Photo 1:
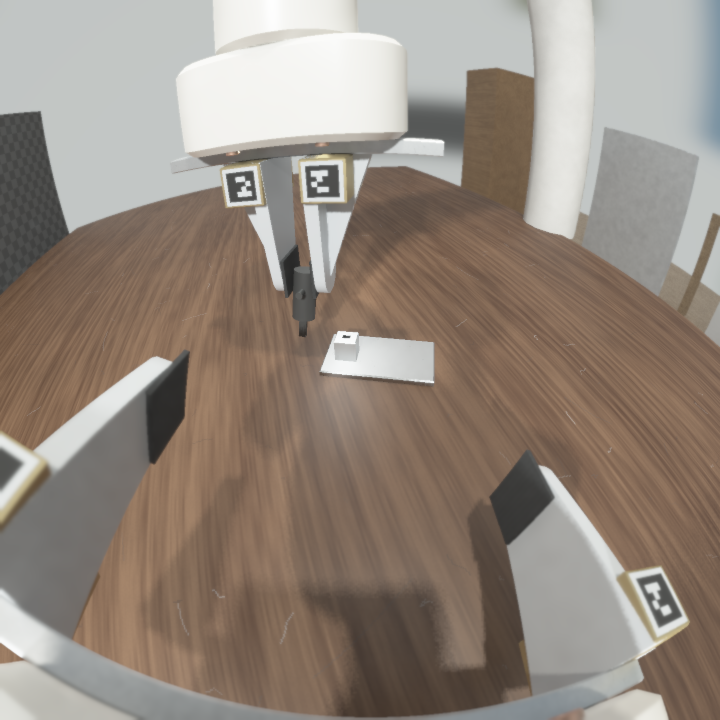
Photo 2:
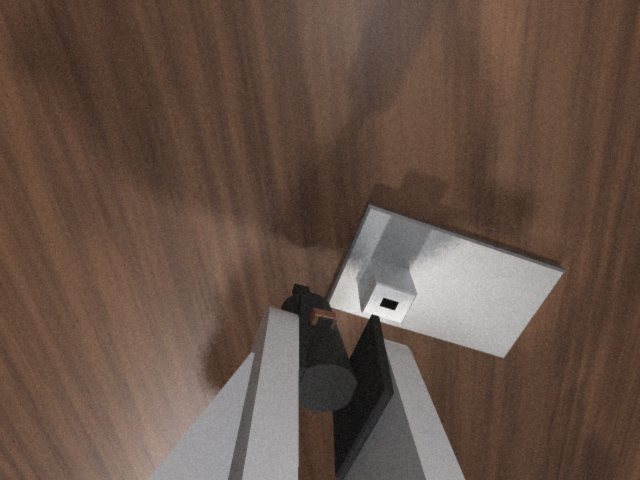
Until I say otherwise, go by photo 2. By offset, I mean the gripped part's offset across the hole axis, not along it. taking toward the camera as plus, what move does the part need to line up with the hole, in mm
-7 mm
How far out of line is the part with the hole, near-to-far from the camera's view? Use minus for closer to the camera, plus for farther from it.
-7 mm
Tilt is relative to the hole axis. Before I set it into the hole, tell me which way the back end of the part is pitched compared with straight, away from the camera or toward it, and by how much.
Toward the camera by 3.8°
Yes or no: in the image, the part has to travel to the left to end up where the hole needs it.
No
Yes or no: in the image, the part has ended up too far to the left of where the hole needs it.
Yes
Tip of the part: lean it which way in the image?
Right
